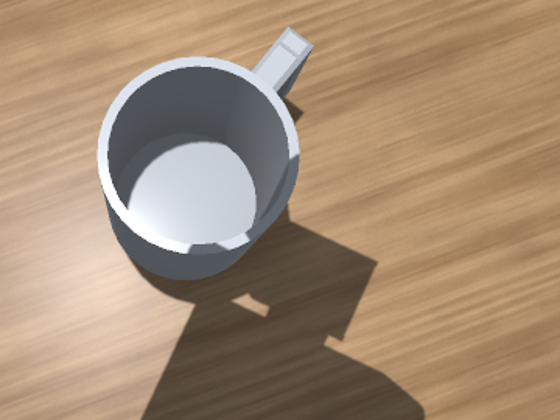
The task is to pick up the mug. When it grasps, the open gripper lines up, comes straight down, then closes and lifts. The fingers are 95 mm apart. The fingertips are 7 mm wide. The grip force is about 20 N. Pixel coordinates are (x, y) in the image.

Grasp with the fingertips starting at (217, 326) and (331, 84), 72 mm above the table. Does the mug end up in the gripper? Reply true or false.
false
